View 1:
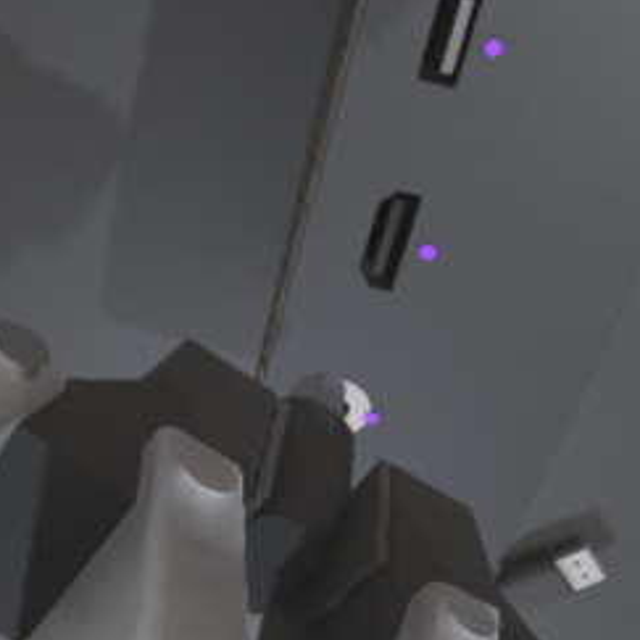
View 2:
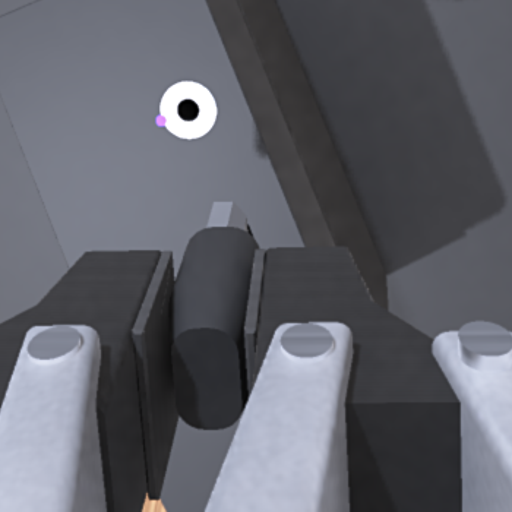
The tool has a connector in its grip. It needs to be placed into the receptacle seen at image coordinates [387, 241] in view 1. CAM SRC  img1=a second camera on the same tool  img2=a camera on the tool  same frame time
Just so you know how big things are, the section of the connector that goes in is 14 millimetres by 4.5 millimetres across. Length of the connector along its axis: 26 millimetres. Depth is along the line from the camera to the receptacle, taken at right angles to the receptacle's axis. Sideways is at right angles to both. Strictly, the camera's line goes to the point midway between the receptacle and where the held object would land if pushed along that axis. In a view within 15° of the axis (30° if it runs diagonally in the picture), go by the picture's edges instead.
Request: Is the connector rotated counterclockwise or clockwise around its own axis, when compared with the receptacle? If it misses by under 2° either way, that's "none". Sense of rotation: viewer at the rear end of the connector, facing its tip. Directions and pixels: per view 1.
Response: clockwise
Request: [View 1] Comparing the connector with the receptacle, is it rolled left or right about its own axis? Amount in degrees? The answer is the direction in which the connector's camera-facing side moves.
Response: 20° right
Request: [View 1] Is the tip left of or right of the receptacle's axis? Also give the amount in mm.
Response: 8.9 mm left
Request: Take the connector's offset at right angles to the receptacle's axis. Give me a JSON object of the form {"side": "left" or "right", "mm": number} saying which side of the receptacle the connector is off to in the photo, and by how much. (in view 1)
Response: {"side": "left", "mm": 8.9}
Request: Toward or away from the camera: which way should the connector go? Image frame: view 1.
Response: Toward the camera
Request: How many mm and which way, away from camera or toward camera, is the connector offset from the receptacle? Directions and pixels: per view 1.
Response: 9.4 mm away from the camera.
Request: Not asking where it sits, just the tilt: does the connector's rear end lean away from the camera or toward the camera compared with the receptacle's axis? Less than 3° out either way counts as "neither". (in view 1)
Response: toward
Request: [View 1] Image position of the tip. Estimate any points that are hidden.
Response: [293, 417]
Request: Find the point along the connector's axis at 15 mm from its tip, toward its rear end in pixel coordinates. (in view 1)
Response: [277, 494]
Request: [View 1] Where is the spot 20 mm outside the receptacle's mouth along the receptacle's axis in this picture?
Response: [385, 325]
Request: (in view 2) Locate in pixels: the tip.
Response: [233, 246]
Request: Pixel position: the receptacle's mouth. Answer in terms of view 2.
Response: [246, 255]
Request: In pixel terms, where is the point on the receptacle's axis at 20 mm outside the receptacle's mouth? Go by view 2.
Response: [224, 310]
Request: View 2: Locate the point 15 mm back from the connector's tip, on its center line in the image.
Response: [220, 312]
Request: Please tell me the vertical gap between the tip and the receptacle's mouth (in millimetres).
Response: 26.2
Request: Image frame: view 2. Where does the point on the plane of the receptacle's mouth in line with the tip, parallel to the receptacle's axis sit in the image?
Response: [260, 186]
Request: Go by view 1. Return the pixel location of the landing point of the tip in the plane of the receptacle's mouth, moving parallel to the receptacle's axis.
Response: [313, 296]
